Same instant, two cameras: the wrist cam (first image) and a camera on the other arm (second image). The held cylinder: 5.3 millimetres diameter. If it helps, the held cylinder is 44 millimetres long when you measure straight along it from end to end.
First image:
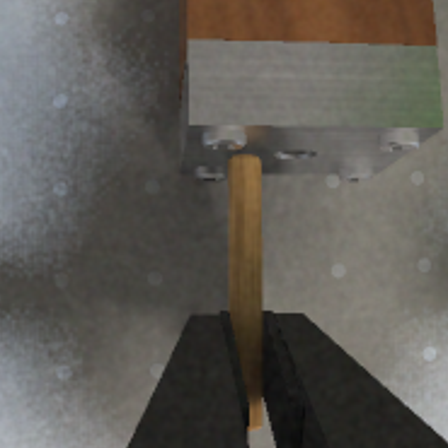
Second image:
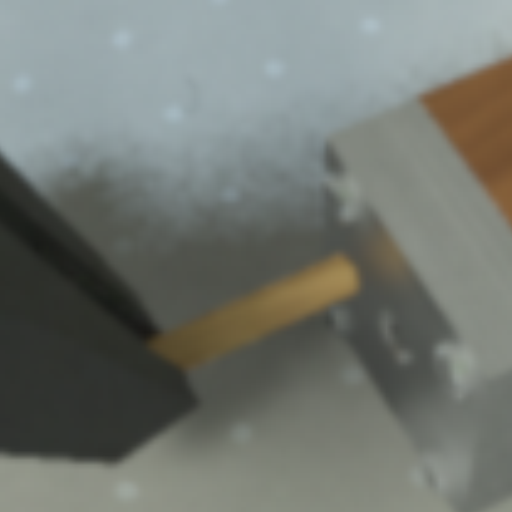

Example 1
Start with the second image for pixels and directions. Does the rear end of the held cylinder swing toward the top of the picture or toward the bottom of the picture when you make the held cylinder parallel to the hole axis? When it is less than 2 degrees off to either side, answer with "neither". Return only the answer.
neither

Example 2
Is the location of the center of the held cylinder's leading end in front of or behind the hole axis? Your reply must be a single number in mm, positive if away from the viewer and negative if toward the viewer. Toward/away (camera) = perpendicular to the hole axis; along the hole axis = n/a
1.0
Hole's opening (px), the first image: (295, 154)
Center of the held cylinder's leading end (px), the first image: (244, 156)
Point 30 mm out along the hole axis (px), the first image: (299, 334)
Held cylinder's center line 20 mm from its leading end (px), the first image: (245, 280)
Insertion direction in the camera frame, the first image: [0.00, -0.97, 0.23]
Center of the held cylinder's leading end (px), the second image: (351, 271)
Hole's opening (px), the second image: (395, 338)
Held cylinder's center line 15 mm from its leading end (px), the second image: (245, 320)
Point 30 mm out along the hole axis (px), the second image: (179, 439)
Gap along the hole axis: 1.2 mm
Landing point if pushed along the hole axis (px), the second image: (360, 267)
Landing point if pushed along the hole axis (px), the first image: (244, 149)

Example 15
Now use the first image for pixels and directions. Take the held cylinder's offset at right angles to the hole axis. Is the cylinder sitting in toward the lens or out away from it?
in

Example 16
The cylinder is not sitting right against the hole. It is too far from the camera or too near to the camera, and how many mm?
Too near to the camera, by 4.9 mm.
